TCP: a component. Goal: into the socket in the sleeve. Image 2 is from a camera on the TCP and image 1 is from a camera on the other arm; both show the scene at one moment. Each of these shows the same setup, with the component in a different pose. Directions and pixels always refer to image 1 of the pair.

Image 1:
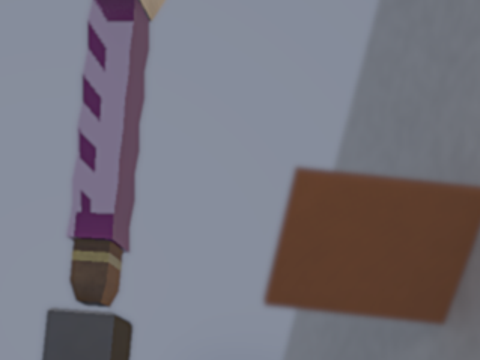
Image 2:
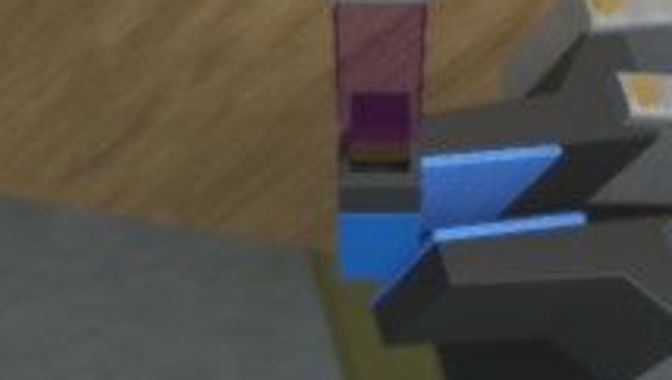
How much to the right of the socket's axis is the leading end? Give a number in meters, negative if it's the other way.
0.0000
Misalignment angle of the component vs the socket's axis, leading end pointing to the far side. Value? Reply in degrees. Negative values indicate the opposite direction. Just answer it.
0
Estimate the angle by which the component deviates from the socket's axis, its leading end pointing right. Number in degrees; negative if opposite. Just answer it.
0
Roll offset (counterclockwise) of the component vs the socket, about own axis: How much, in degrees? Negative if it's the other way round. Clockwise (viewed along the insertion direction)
0
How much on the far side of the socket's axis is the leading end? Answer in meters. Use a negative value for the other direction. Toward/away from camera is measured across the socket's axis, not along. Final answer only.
0.0000
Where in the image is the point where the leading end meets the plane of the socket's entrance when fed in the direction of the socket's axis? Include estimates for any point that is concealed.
[92, 314]

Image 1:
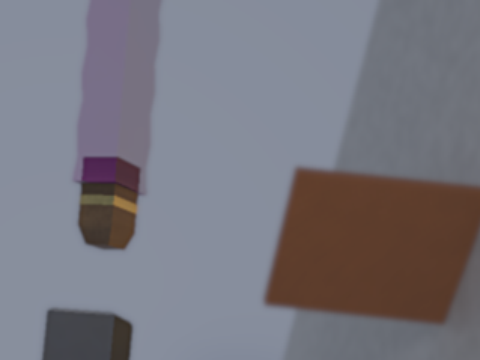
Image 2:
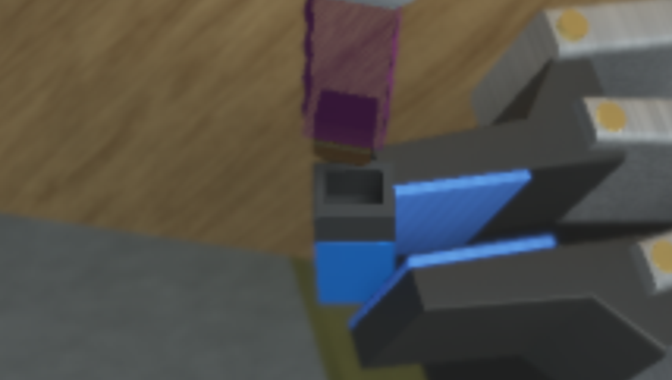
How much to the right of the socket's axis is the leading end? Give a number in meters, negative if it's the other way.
0.0008
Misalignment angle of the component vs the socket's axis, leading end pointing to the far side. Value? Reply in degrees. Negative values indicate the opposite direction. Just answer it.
3
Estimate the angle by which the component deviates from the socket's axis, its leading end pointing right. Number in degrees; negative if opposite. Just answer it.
1
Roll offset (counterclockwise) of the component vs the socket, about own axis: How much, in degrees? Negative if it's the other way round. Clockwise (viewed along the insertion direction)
-11
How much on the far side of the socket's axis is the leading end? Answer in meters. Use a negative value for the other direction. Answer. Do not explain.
0.0009
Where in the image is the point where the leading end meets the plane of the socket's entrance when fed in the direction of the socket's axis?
[98, 315]

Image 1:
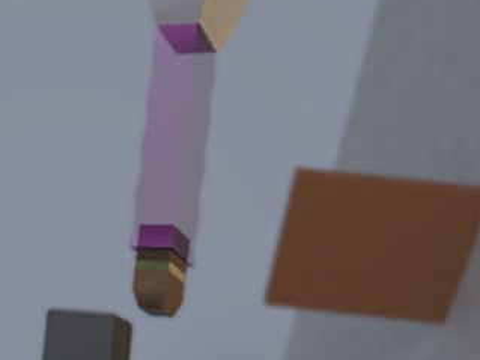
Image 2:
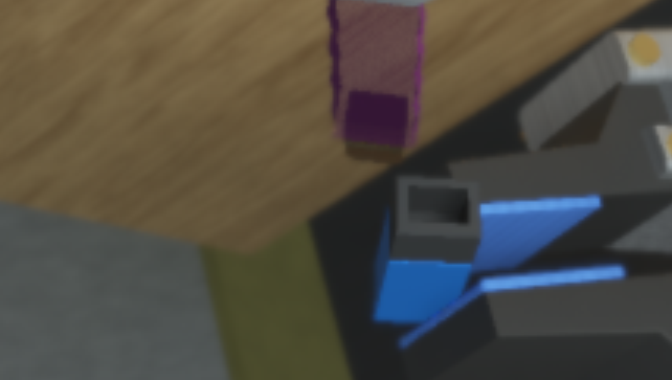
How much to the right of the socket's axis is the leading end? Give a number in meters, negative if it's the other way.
0.0072
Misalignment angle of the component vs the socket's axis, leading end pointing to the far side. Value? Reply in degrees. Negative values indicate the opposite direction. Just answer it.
-5
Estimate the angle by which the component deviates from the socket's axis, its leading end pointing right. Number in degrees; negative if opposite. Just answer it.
-1
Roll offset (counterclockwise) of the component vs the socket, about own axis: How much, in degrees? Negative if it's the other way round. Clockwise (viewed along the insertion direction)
-8
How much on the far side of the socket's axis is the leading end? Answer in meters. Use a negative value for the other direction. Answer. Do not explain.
0.0059
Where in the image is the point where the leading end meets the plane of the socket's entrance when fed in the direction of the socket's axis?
[154, 325]
